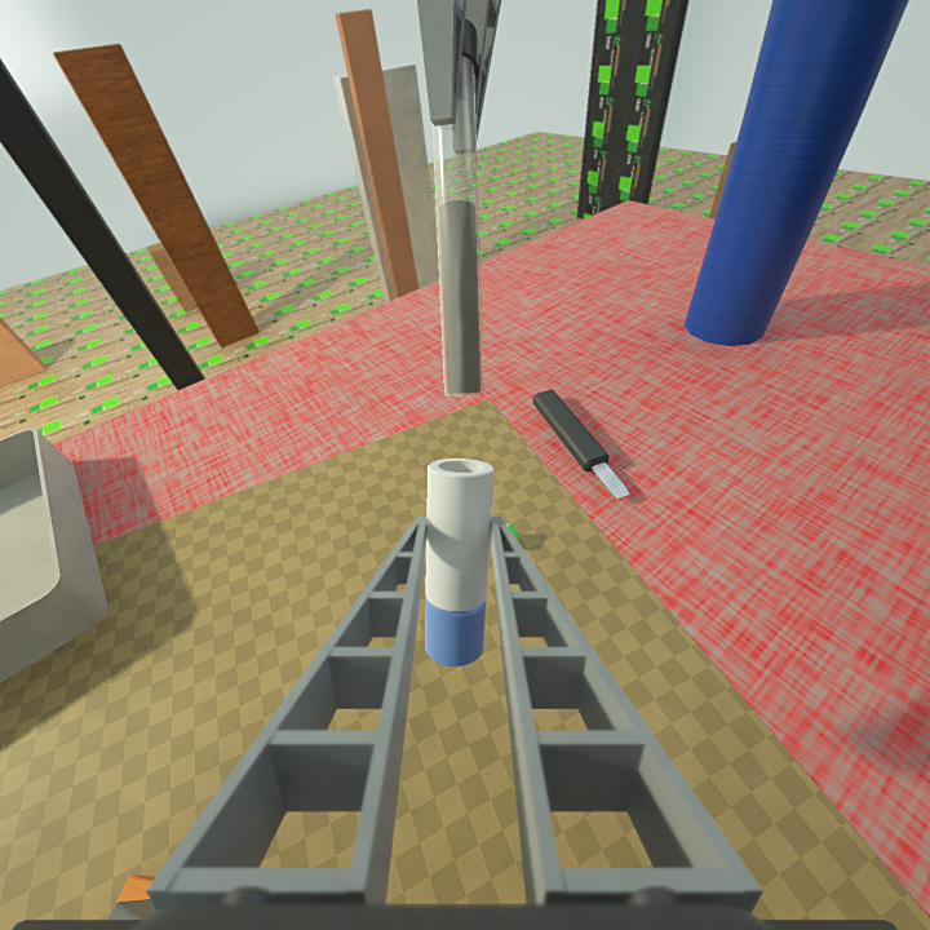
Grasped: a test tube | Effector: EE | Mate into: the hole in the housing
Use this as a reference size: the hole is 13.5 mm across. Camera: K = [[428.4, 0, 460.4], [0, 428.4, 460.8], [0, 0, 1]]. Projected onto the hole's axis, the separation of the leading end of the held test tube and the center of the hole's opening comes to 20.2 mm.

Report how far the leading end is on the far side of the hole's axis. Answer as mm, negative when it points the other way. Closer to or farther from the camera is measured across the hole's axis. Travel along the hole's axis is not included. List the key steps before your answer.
Leading end at (464, 395), hole at (460, 466)
Gap along the axis ≈ 20.2 mm
Pushed straight in, it lands at (462, 462)
Its miss has a component of 3.5 px away from the camera
Scale that way ≈ 0.87 px/mm
Offset = 3.5 / 0.87 = 4.0 mm
Final answer: 4.0
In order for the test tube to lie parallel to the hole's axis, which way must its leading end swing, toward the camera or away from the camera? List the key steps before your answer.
If it were straight, the test tube would be seen about 84° from end-on
It's seen about 90° from end-on
Its rear end leans 90 - 84 = 6° away from the camera, so its leading end points toward the camera
Final answer: away
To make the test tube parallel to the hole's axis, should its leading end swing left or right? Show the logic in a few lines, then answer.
Leading end at (464, 395)
50 mm back along its center line: (457, 211)
If it were straight, that would be at (471, 203)
The difference has a component of 14.4 px left
At about 3.74 px/mm, that's 14.4 / 3.74 = 3.9 mm
Its rear end leans asin(3.9 / 50) = 4° that way, so its leading end points right
Final answer: left
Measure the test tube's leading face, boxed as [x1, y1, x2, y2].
[446, 395, 482, 396]
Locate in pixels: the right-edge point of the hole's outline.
(483, 467)
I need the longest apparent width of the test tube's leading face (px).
36 px
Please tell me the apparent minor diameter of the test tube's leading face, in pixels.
0 px
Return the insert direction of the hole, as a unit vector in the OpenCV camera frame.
[-0.04, 0.97, 0.25]
